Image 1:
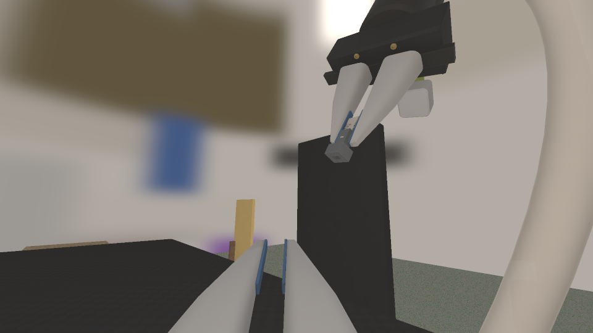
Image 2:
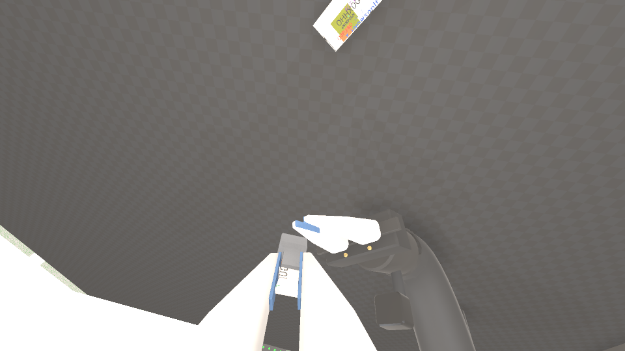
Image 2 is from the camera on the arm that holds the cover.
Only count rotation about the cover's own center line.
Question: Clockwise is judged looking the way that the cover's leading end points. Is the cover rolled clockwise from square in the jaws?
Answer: Yes
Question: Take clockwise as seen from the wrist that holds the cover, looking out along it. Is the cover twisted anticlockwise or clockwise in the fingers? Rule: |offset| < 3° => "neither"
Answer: Clockwise
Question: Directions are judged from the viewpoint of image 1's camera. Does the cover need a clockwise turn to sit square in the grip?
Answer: Yes
